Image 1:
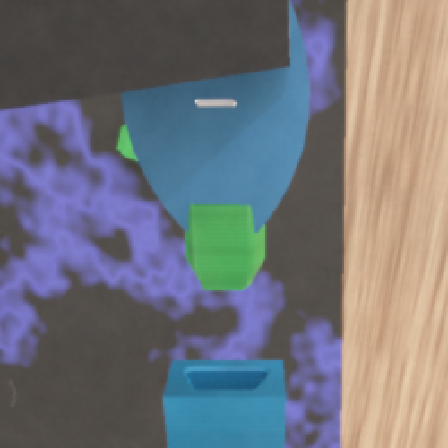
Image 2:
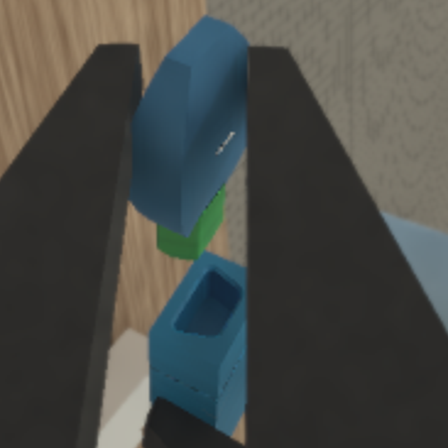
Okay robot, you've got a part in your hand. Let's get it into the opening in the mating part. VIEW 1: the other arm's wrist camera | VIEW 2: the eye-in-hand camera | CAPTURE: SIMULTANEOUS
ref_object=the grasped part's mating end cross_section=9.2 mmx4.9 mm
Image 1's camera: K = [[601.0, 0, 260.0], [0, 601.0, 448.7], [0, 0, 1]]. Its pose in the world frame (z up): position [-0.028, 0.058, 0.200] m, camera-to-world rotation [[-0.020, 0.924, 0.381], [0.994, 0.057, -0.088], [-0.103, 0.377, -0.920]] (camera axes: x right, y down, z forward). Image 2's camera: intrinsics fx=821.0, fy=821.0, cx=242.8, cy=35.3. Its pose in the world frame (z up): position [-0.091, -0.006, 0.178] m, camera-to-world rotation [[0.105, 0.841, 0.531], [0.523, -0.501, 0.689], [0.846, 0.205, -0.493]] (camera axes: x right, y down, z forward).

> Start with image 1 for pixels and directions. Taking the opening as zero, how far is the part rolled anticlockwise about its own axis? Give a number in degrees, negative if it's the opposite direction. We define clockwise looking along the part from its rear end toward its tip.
-1.8
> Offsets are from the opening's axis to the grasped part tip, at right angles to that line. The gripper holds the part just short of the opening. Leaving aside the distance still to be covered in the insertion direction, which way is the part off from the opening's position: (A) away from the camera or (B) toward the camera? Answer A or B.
A
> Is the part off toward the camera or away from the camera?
away from the camera
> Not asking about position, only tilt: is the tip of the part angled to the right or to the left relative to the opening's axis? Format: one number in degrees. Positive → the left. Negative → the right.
0.0
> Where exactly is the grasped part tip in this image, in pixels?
(224, 285)
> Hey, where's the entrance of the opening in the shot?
(226, 377)
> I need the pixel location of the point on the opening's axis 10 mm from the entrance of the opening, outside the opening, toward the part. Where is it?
(223, 297)
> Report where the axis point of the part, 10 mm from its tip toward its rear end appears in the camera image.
(221, 193)
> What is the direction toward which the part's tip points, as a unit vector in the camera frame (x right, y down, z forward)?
[0.00, 0.84, 0.55]
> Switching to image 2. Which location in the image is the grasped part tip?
(193, 243)
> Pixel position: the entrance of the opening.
(210, 304)
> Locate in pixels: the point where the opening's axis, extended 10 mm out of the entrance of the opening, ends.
(212, 254)
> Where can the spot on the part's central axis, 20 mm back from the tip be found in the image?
(196, 121)
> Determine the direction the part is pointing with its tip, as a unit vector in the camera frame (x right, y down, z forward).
[-0.05, 0.79, 0.61]
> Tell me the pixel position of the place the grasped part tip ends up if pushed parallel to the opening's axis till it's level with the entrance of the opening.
(191, 295)
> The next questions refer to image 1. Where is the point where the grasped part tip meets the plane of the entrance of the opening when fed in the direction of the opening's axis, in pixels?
(227, 368)
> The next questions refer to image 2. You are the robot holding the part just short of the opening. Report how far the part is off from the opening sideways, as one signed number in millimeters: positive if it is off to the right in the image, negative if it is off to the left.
-2.4 mm
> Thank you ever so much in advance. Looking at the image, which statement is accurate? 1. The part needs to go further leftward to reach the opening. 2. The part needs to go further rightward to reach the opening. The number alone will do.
2
